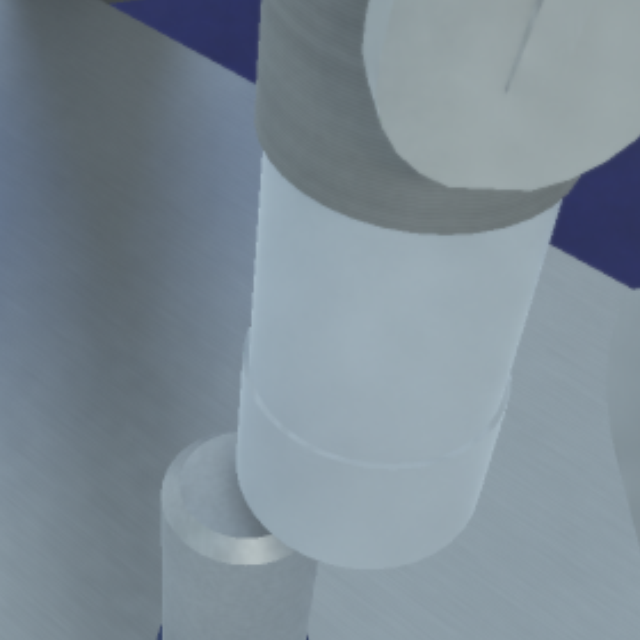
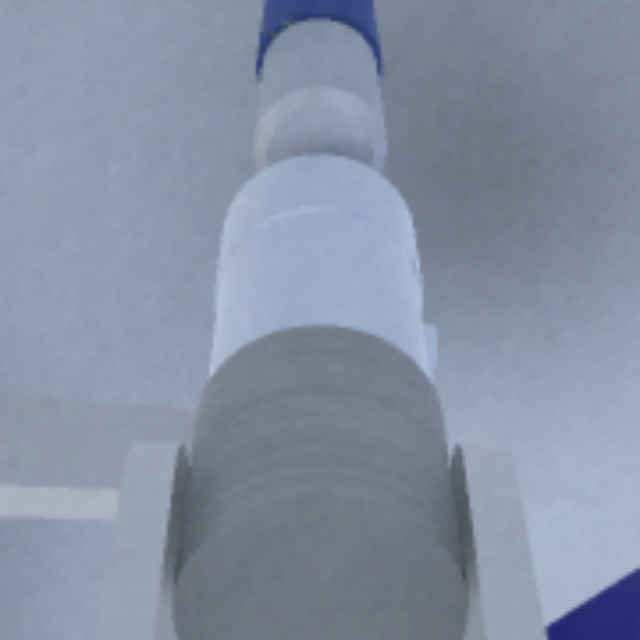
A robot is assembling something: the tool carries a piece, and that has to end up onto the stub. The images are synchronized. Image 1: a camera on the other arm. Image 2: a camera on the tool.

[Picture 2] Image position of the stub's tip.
[320, 154]

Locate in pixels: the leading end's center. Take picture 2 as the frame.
[318, 241]

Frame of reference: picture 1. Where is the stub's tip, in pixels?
[245, 483]

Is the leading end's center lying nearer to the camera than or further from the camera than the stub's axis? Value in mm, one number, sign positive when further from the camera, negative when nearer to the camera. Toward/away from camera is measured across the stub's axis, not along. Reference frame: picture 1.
3

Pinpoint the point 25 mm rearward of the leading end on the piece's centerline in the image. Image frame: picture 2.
[319, 332]

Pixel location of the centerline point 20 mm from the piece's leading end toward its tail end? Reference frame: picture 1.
[380, 341]

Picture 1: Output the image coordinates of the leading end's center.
[357, 466]

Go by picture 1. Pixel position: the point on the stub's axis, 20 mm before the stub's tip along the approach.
[253, 361]

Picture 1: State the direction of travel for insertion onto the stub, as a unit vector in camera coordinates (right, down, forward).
[-0.05, 0.68, 0.73]

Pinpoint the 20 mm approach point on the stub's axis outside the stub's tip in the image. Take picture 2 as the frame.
[320, 217]

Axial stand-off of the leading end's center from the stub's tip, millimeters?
2 mm

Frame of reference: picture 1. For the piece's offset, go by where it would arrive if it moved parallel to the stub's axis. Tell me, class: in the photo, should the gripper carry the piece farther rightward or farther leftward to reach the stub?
It should carry it farther leftward.

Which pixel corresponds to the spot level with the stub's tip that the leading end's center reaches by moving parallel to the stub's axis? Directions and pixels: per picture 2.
[318, 234]

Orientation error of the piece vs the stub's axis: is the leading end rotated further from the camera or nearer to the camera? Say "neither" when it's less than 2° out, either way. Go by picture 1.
neither

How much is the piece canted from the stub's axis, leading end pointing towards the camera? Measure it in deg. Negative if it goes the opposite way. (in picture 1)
0

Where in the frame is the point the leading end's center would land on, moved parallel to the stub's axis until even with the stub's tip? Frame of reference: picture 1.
[355, 477]
